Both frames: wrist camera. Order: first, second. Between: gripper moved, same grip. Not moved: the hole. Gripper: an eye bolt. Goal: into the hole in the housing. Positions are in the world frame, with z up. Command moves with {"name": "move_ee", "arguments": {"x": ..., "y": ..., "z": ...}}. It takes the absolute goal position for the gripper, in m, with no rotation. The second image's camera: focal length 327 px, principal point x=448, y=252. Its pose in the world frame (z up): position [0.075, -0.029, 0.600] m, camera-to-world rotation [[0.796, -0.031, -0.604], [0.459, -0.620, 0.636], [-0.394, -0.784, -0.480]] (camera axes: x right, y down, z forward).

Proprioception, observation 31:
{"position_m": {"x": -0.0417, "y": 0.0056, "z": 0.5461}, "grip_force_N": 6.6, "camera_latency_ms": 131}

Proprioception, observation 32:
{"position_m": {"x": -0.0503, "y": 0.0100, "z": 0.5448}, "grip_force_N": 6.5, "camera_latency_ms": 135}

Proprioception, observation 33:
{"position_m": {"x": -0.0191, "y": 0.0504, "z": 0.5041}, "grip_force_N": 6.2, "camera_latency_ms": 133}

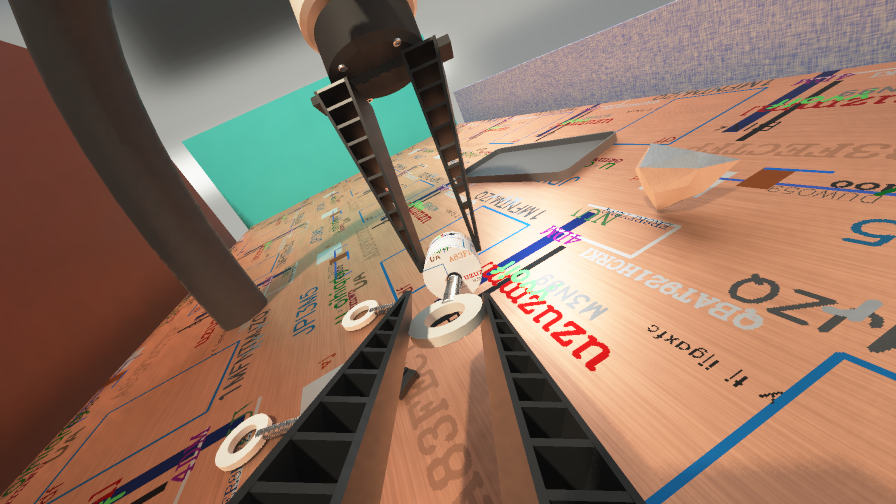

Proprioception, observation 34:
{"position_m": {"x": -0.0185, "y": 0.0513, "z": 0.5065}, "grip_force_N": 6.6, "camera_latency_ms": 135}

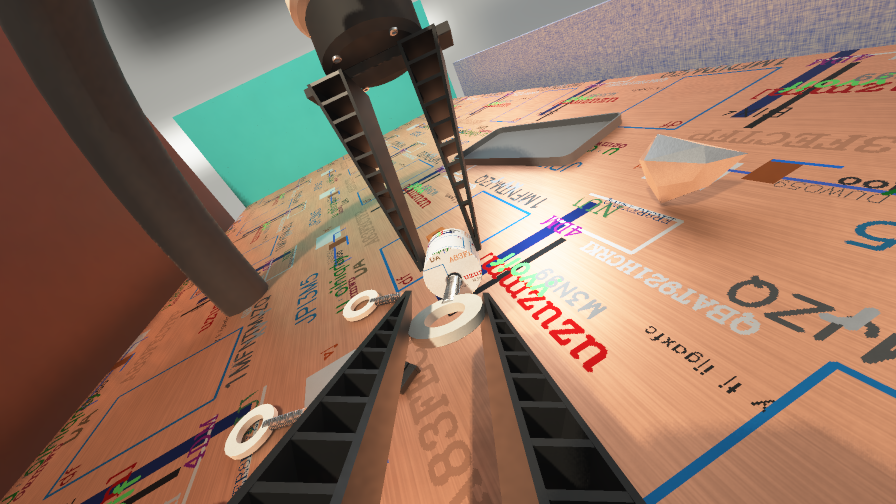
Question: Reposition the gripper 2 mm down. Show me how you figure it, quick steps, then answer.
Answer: Now at {"x": -0.0185, "y": 0.0513, "z": 0.5065}
Move by {"x": 0.0000, "y": 0.0000, "z": -0.0020}
x: -0.0185 + 0.0000 = -0.0185
y: 0.0513 + 0.0000 = 0.0513
z: 0.5065 - 0.0020 = 0.5045
=> {"name": "move_ee", "arguments": {"x": -0.0185, "y": 0.0513, "z": 0.5045}}
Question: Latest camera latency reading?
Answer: 135 ms
